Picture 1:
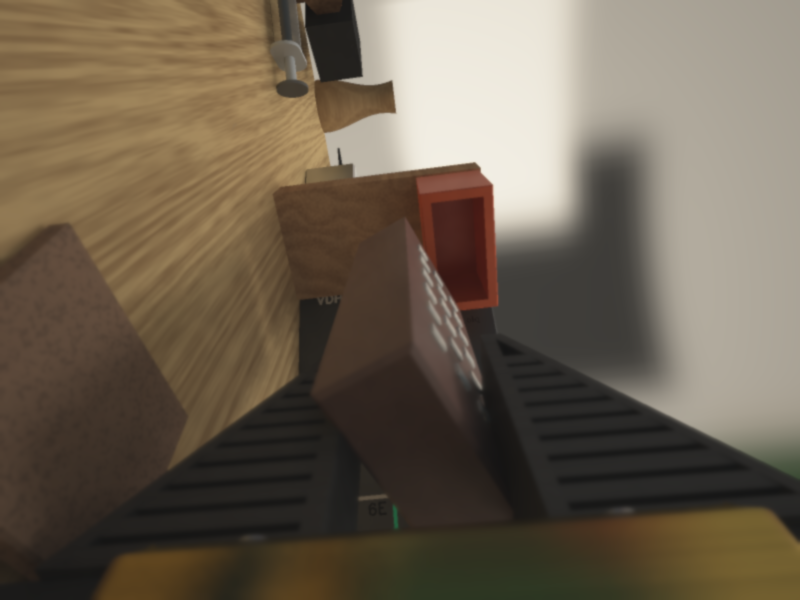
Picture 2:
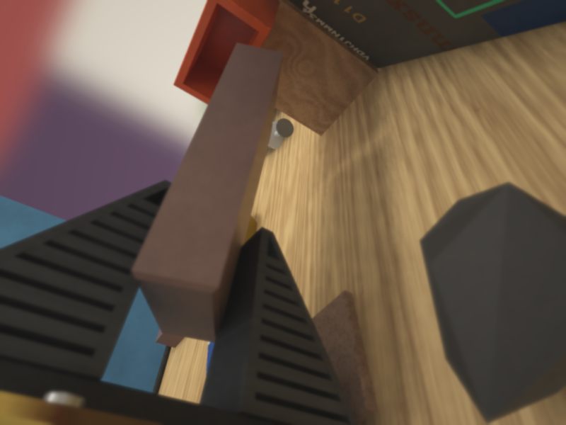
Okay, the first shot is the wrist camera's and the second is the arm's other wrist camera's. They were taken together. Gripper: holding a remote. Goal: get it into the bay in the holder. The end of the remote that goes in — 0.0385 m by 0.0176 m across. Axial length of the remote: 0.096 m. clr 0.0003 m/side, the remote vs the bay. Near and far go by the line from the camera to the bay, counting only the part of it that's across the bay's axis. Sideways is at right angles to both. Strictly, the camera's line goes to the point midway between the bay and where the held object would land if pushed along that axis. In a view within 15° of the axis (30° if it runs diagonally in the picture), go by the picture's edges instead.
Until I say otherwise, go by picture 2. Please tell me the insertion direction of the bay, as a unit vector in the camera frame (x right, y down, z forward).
[0.10, -0.75, 0.65]
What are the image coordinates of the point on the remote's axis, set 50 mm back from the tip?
(227, 178)
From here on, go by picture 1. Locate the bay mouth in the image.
(461, 253)
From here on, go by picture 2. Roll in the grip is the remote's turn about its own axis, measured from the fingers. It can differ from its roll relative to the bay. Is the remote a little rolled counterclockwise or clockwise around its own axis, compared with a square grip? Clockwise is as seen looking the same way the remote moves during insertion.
Counterclockwise
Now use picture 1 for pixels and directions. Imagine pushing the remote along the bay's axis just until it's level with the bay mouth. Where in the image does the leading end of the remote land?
(410, 266)
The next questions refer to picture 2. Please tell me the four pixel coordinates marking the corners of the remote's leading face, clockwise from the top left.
(239, 44), (280, 53), (269, 129), (236, 122)
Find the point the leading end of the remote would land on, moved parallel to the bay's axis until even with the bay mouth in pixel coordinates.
(259, 79)
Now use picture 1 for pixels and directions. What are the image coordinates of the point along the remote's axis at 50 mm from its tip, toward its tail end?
(415, 338)
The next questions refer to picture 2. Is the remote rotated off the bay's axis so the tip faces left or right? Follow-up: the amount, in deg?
Right, 1°
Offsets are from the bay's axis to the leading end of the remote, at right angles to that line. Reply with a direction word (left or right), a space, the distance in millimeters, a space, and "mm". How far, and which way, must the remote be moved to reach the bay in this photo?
left 19.1 mm
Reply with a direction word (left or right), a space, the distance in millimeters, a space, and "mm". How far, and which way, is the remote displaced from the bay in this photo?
right 19.1 mm
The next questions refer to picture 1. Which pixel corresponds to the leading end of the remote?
(410, 276)
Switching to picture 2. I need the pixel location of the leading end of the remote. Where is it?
(256, 91)
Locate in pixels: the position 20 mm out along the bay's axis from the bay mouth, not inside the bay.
(206, 83)
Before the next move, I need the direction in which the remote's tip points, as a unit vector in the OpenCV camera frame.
[0.14, -0.79, 0.60]
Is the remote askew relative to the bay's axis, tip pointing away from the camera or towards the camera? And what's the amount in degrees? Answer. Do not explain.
Towards, 4°
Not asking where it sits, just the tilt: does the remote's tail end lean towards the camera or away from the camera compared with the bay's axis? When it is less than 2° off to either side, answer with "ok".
Away
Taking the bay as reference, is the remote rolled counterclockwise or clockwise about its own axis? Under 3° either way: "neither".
Counterclockwise
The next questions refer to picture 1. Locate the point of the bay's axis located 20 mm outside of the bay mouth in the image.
(468, 273)
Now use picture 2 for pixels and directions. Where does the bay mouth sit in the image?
(218, 59)
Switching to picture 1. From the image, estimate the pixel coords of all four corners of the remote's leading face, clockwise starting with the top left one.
(364, 243), (403, 220), (455, 307), (417, 328)
